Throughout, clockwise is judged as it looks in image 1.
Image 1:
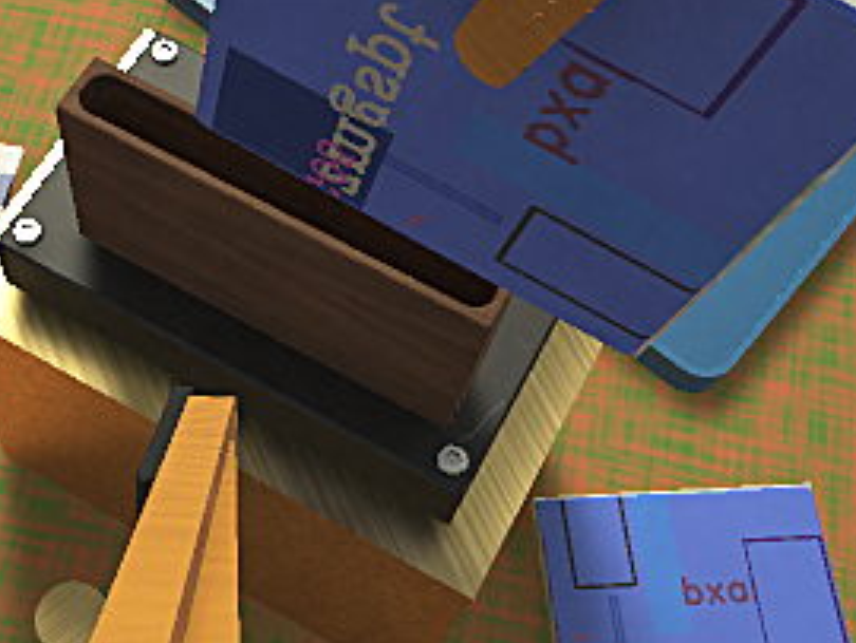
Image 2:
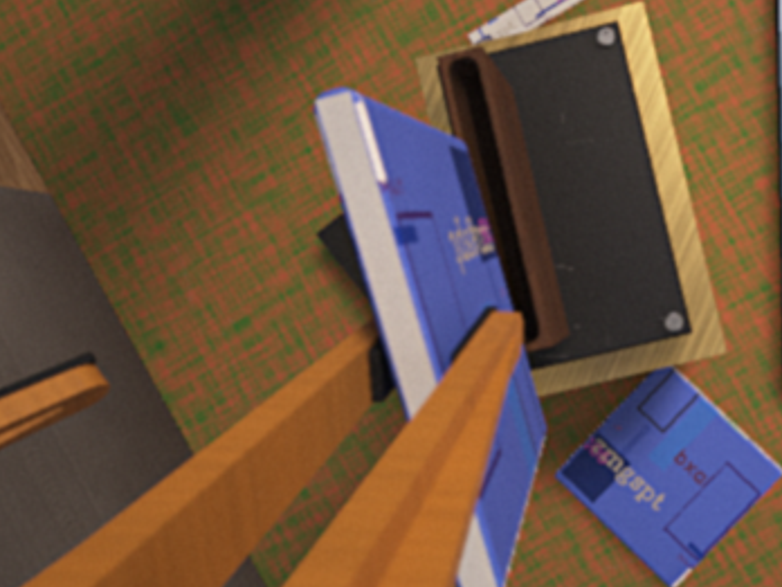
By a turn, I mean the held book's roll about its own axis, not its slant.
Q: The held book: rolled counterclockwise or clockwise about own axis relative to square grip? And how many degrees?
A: 17 degrees counterclockwise

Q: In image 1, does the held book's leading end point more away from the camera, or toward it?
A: away

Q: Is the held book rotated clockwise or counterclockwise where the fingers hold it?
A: counterclockwise
